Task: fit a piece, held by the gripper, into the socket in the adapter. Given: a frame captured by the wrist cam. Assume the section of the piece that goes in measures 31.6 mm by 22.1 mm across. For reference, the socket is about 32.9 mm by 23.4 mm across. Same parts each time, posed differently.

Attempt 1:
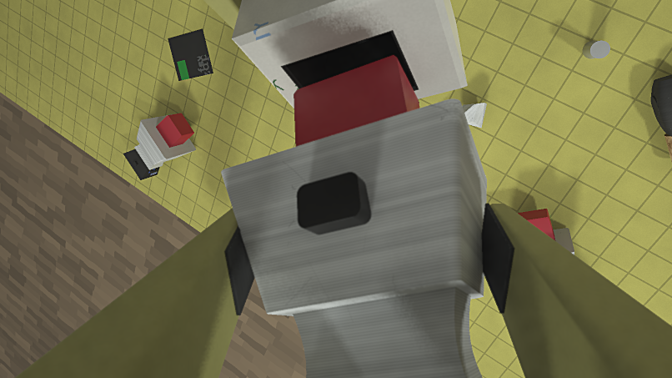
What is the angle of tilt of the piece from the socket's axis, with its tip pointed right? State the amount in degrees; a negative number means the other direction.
-7
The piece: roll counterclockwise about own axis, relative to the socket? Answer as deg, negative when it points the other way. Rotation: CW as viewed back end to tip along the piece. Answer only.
0
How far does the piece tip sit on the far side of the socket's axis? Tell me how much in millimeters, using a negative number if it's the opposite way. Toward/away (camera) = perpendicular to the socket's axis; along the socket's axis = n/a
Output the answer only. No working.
2
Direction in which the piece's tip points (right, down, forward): [-0.11, -0.88, 0.46]

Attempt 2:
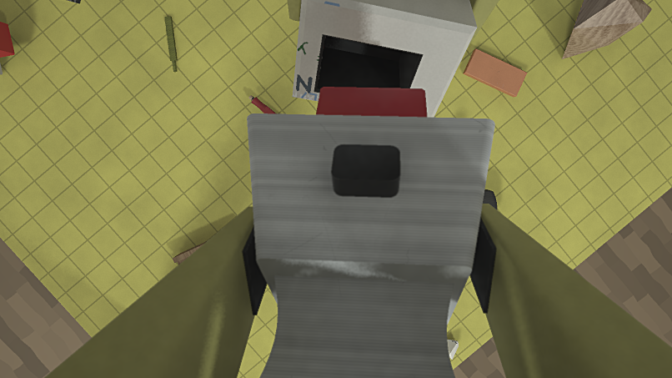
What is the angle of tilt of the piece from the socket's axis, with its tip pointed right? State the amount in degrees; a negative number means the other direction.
1
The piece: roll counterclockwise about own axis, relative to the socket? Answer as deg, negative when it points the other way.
13
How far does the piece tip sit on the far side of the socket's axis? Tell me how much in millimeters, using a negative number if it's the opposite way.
0
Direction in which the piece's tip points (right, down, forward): [0.05, -0.76, 0.65]

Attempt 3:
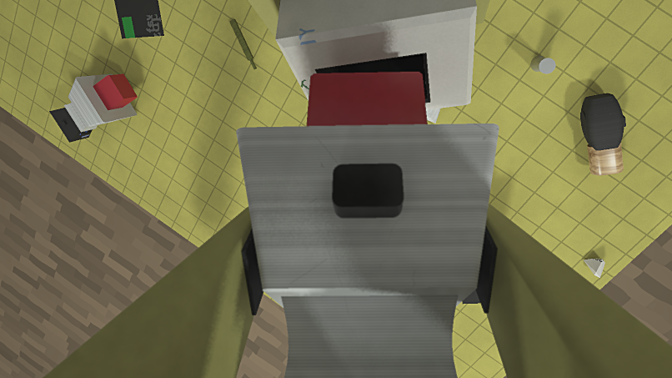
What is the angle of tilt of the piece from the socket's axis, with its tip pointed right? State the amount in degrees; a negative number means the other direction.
0
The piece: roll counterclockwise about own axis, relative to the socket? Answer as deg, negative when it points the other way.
-10
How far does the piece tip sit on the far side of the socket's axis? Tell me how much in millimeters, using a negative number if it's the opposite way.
-7
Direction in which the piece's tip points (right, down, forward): [0.00, -0.87, 0.50]
